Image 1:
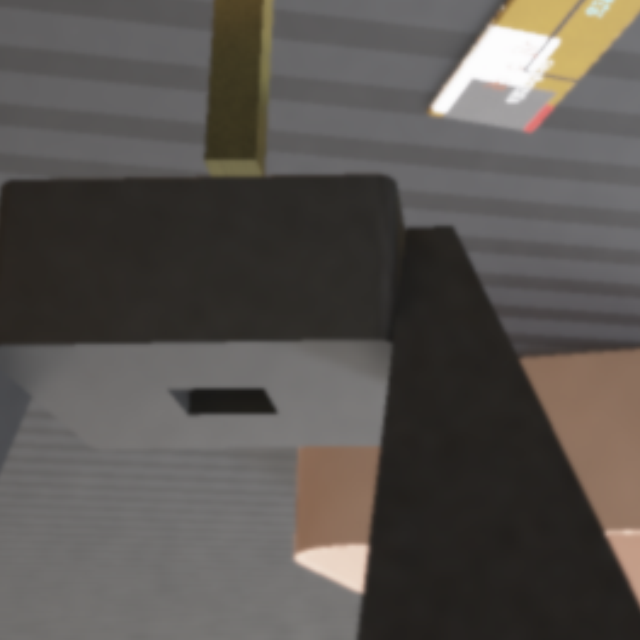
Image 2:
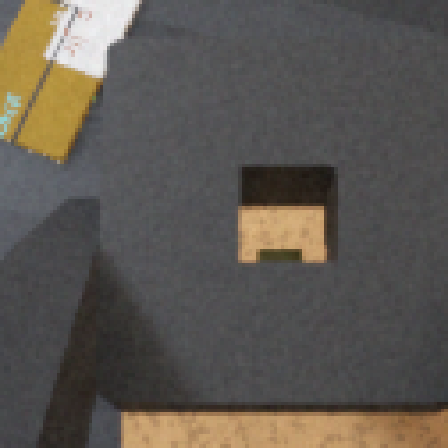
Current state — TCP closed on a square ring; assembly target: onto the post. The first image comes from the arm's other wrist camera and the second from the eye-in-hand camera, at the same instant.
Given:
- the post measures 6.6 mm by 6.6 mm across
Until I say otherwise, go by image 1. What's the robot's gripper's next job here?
It's lined up and straight, so guide it straight on.
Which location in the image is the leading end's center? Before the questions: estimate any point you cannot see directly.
(233, 251)
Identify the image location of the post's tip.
(234, 171)
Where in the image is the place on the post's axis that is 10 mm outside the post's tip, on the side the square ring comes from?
(230, 243)
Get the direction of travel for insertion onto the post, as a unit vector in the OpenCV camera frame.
[-0.02, -0.94, 0.34]
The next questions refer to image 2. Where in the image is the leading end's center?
(281, 248)
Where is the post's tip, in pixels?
(280, 270)
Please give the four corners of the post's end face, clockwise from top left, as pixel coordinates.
(257, 248), (303, 248), (303, 293), (257, 293)
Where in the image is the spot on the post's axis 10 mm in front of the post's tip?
(283, 255)
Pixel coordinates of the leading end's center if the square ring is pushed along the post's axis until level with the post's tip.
(278, 265)
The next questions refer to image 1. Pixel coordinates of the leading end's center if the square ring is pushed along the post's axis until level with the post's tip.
(237, 174)
